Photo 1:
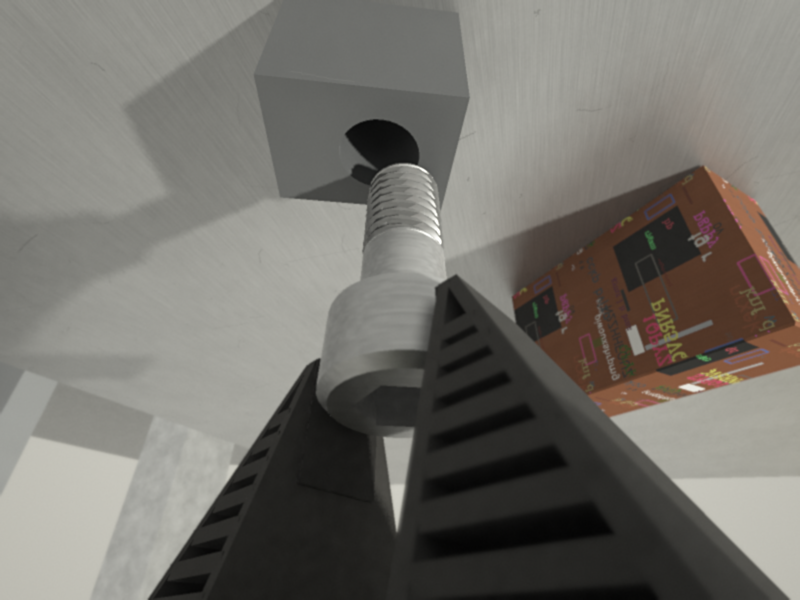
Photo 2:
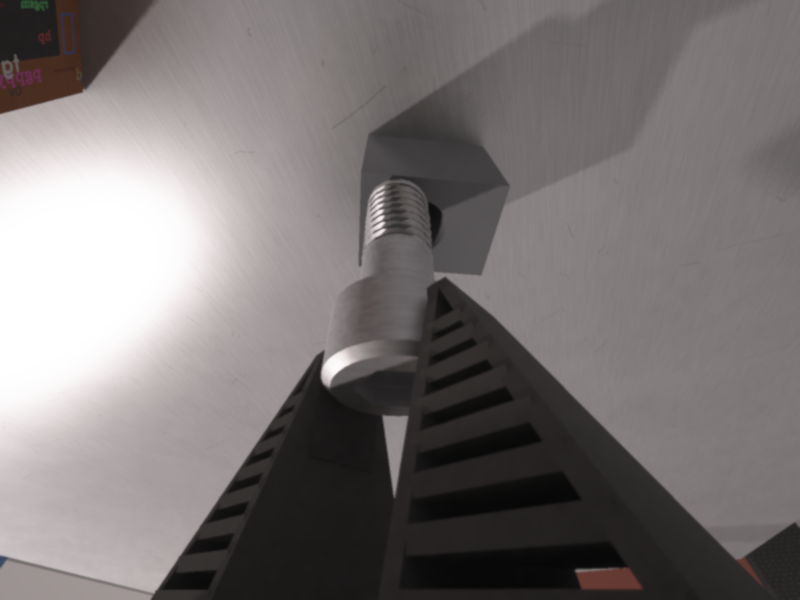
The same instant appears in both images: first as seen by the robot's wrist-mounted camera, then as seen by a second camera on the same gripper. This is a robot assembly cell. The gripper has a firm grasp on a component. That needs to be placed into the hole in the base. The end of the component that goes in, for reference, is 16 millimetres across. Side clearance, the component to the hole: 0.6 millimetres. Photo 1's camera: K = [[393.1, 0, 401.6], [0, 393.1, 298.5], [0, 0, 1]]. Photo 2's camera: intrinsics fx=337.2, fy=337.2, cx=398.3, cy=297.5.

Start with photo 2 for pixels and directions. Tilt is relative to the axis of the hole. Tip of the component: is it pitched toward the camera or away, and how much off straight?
Toward, 8.6°

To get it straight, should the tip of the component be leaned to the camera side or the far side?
Lean it 8.6° to the far side.

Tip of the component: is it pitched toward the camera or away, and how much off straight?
Toward, 8.6°

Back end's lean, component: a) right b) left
b

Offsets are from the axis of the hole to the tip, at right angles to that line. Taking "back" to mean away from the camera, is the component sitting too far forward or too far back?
too far forward

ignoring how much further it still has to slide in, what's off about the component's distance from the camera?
it's too close

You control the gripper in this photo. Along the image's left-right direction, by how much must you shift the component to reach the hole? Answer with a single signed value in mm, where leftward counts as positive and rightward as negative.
-4.4 mm
